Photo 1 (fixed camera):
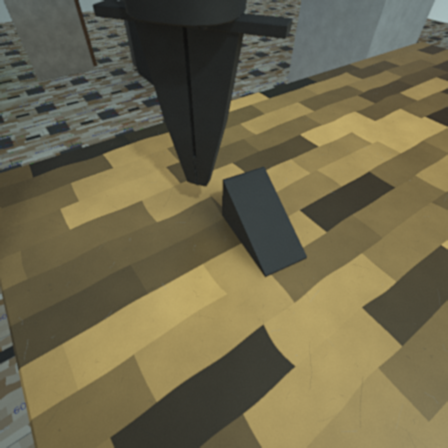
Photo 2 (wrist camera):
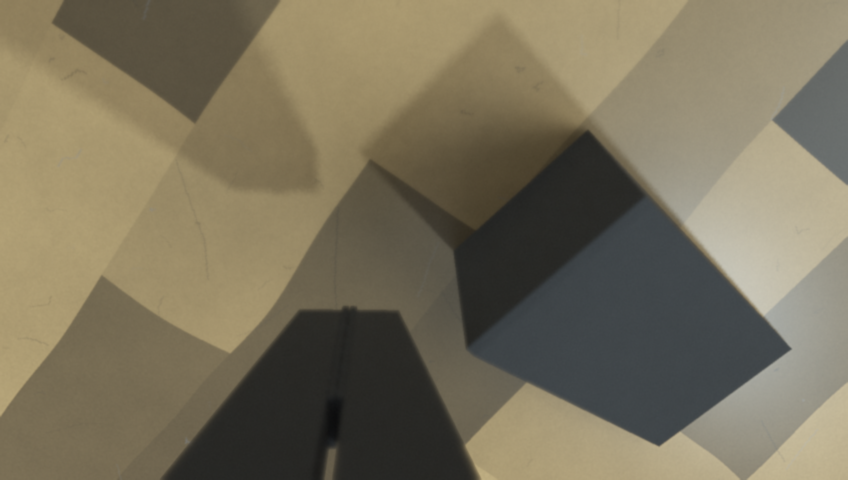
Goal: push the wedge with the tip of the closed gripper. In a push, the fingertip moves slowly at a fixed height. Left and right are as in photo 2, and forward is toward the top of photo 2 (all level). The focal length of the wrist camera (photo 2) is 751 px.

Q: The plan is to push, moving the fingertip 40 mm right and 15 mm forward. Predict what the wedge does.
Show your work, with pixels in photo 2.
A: The push goes from [350, 327] to [577, 249].
In photo 2, it goes mostly right.
The center of mass is at [611, 298]. Projected to the push's height, it's at [637, 346].
The push's line passes above the center of mass.
Pushing right, above the center of mass, turns it clockwise.
Answer: It slides, and turns clockwise by about 25° (seen from above).

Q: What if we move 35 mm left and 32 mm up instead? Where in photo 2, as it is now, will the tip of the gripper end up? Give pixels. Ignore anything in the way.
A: [87, 443]
